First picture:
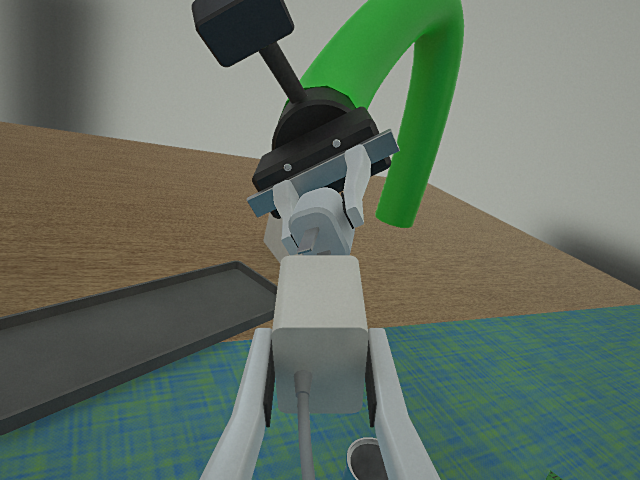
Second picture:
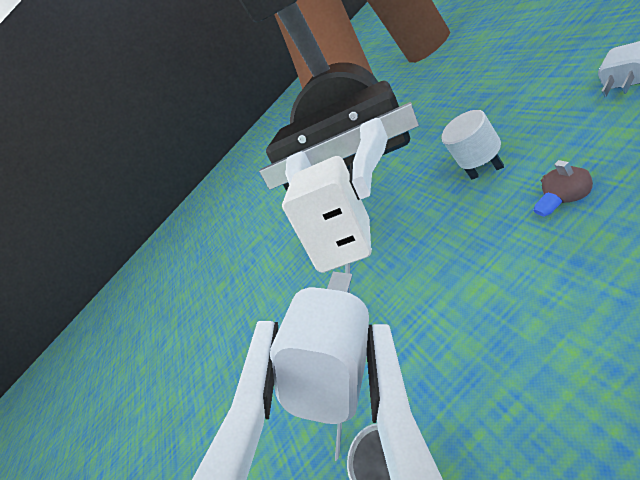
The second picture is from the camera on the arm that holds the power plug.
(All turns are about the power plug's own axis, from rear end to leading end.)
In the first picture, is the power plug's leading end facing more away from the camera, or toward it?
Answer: Toward
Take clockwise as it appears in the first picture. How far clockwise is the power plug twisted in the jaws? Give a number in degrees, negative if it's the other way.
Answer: +3
